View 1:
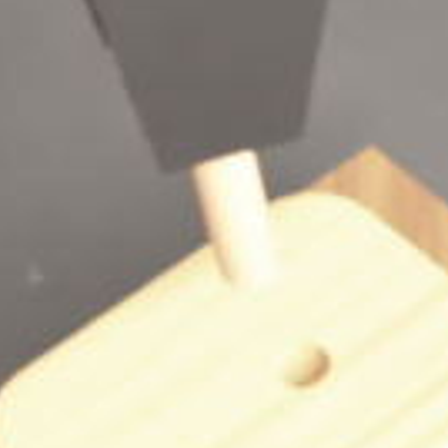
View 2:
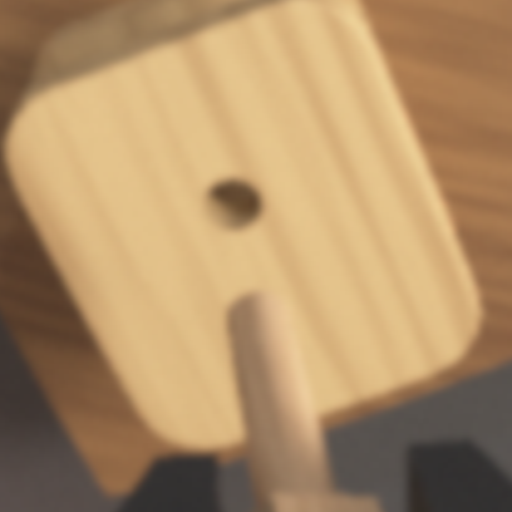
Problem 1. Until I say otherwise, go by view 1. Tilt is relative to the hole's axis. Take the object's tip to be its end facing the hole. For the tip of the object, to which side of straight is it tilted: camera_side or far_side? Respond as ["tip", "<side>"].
["tip", "far_side"]

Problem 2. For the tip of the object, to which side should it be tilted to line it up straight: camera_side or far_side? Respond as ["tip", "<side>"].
["tip", "camera_side"]

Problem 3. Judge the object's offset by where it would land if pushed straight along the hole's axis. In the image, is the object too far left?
Yes

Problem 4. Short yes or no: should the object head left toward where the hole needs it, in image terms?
No

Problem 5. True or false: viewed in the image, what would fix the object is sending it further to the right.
True

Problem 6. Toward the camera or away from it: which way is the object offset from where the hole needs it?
Toward

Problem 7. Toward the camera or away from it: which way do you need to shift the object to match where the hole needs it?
Away

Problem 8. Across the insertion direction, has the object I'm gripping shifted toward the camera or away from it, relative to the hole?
It has shifted toward the camera.
